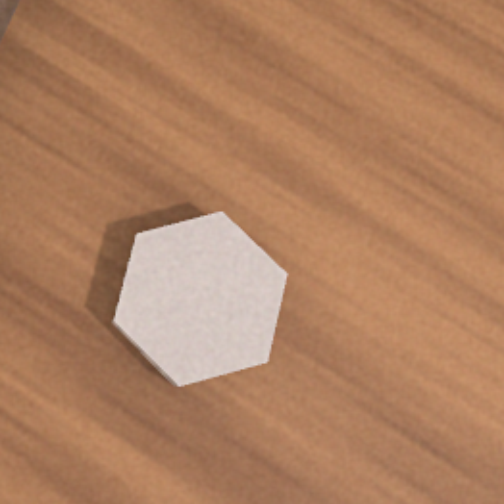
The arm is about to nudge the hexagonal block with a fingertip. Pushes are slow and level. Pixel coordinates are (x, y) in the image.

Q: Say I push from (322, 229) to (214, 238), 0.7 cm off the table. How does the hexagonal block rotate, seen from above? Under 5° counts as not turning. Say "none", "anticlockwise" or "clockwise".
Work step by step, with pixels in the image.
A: In the image, it goes mostly left.
The center of mass is at (197, 299).
The push's line passes above the center of mass.
Pushing left, above the center of mass, turns it counterclockwise.
Answer: anticlockwise
